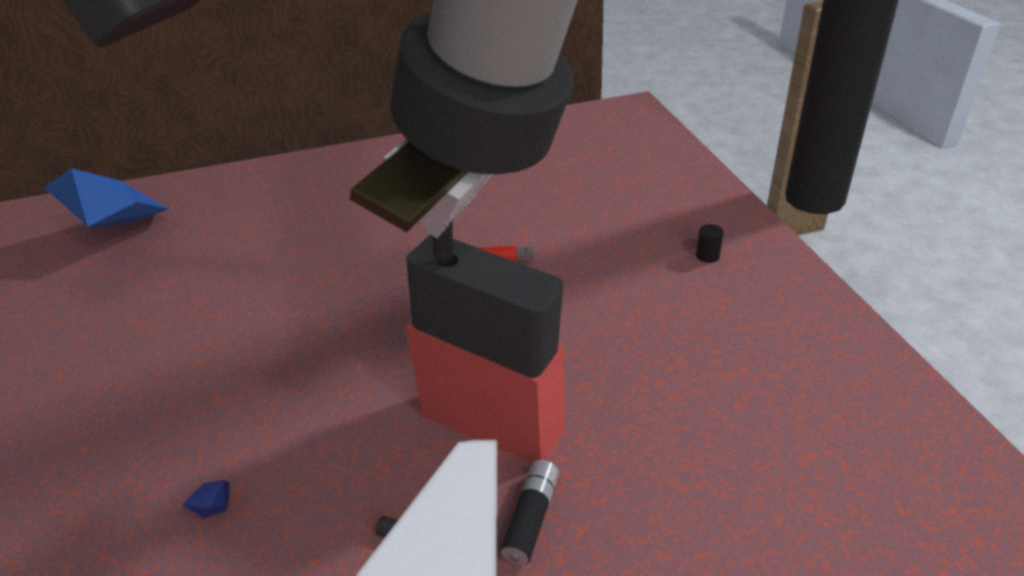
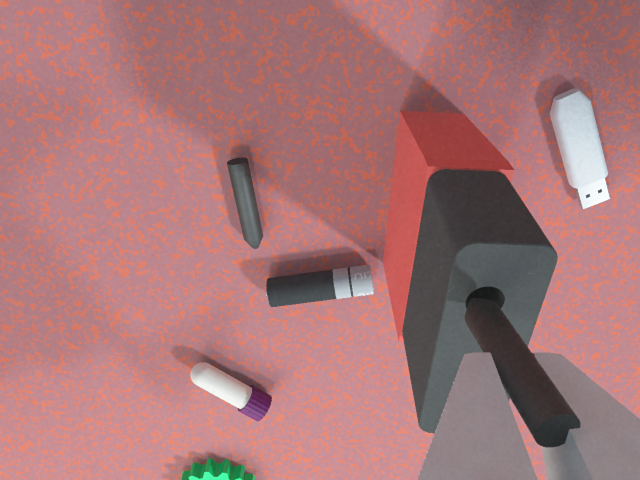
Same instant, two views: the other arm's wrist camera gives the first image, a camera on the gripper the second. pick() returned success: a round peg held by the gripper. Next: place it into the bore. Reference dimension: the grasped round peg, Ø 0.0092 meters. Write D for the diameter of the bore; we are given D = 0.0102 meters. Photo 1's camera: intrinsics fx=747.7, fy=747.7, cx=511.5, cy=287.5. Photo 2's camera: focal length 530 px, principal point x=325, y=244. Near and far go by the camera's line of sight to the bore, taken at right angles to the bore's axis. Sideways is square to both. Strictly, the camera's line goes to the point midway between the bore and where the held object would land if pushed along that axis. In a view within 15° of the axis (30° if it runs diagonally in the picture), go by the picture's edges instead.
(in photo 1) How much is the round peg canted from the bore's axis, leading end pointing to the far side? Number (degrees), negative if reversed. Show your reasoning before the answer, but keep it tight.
Leading end at x=443, y=263
10 mm back along its center line: x=443, y=243
If it were straight, that would be at x=442, y=245
The difference has a component of 2.0 px to the far side
At about 1.36 px/mm, that's 2.0 / 1.36 = 1.5 mm
Its tail end leans asin(1.5 / 10) = 9° that way, so its leading end points to the near side
Answer: -9
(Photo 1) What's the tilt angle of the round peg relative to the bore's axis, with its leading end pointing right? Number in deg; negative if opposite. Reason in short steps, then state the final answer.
Leading end at x=443, y=263
10 mm back along its center line: x=443, y=243
If it were straight, that would be at x=442, y=245
The difference has a component of 0.4 px right
At about 2.24 px/mm, that's 0.4 / 2.24 = 0.2 mm
Its tail end leans asin(0.2 / 10) = 1° that way, so its leading end points left
Answer: -1
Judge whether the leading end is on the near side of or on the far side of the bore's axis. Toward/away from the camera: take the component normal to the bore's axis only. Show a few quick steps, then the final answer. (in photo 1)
Photo 1: leading end at x=443, y=263, bore at x=447, y=260
Photo 2: leading end at x=474, y=302, bore at x=485, y=301
Let g be the gap along the axis, d the offset away from photo 1's camera, and s the offset to the right in photo 1
s ≈ -1.8 mm
In photo 1 it looks -1.2 mm out along the axis: 0.78 g + 0.63 d = -1.2
In photo 2 it looks -2.6 mm across the axis (right is positive): 0.99 d + 0.12 s = -2.6
Solving: g = 0.4 mm, d = -2.4 mm
Answer: Near side
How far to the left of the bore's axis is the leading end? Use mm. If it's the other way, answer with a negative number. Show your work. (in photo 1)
Leading end at x=443, y=263, bore at x=447, y=260
Gap along the axis ≈ 0.4 mm
Pushed straight in, it lands at x=443, y=263
Its miss has a component of 3.9 px left
Scale that way ≈ 2.19 px/mm
Offset = 3.9 / 2.19 = 1.8 mm
Answer: 1.8
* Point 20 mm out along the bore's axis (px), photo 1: x=445, y=224
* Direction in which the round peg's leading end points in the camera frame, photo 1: [-0.02, 0.84, 0.54]
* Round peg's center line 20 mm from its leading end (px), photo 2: x=506, y=352
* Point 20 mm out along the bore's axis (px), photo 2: x=507, y=357
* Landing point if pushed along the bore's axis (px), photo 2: x=473, y=301
